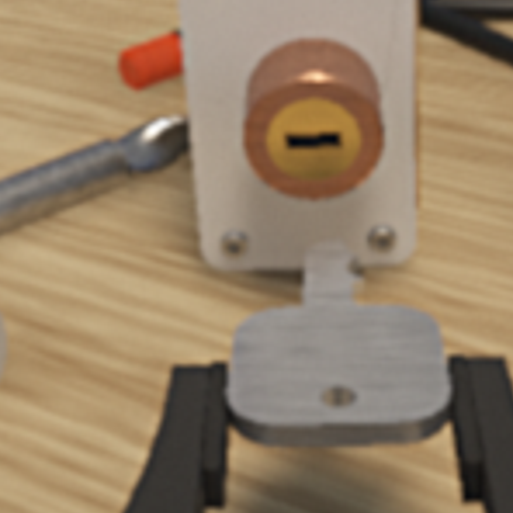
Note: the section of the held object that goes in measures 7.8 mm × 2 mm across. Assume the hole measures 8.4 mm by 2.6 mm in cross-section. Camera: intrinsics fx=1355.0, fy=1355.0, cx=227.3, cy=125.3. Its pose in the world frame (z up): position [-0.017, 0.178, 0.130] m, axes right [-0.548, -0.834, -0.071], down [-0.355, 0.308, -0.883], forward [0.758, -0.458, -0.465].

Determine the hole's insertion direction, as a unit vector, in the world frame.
[0.81, -0.59, 0.00]

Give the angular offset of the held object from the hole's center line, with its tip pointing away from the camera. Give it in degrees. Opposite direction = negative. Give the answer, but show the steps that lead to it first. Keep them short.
Tip at (334, 246)
30 mm back along its center line: (337, 369)
If it were straight, that would be at (340, 389)
The difference has a component of 19.3 px nearer to the camera
At about 6.97 px/mm, that's 19.3 / 6.97 = 2.8 mm
Its rear end leans asin(2.8 / 30) = 5° that way, so its tip points further from the camera
Final answer: 5

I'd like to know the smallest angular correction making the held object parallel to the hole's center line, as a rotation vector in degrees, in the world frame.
[-3, -4, 0]

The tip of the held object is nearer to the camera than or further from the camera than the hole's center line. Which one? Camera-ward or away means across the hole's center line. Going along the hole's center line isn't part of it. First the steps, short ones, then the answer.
Tip at (334, 246), hole at (313, 140)
Gap along the axis ≈ 23.2 mm
Pushed straight in, it lands at (330, 161)
Its miss has a component of 21.5 px further from the camera
Scale that way ≈ 5.88 px/mm
Offset = 21.5 / 5.88 = 3.7 mm
Final answer: further

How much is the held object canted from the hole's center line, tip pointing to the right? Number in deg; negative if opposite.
0
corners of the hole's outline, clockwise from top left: (284, 133), (341, 131), (342, 147), (285, 149)
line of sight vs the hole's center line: 29°
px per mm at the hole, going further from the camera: 5.9
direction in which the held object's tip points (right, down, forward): [0.06, -0.39, 0.92]
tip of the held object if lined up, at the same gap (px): (315, 223)
